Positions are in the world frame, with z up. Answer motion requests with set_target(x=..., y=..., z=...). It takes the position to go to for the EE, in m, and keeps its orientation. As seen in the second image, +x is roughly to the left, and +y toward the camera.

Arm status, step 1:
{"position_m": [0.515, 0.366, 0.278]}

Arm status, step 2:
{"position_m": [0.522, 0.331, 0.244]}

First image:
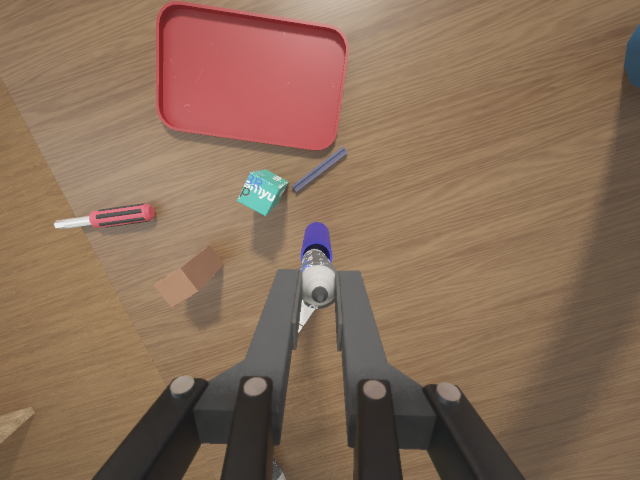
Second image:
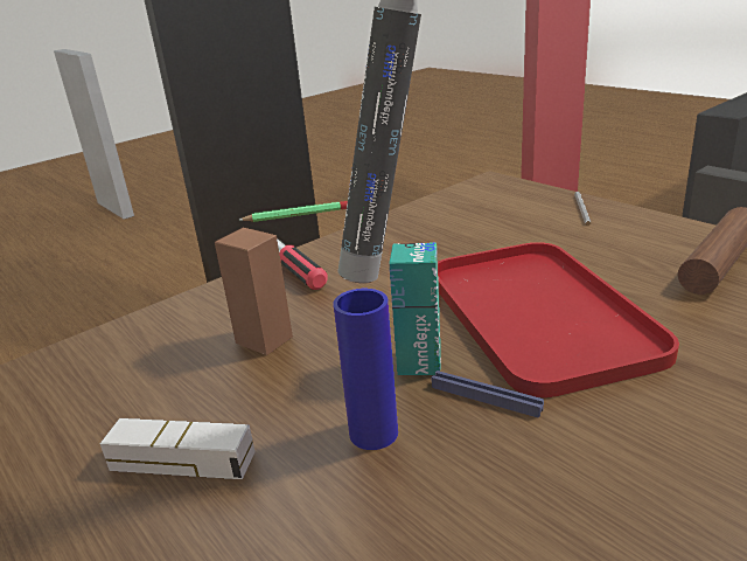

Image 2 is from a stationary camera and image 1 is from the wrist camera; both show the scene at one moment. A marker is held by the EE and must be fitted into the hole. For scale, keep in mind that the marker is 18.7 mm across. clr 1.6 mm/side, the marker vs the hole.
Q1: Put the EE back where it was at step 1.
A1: set_target(x=0.515, y=0.366, z=0.278)
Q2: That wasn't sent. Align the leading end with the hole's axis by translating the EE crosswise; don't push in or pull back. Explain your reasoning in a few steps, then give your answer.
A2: Now at [0.522, 0.331, 0.244]
Move by [0.000, 0.001, 0.000]
x: 0.522 + 0.000 = 0.522
y: 0.331 + 0.001 = 0.332
z: 0.244 + 0.000 = 0.244
=> set_target(x=0.522, y=0.332, z=0.244)
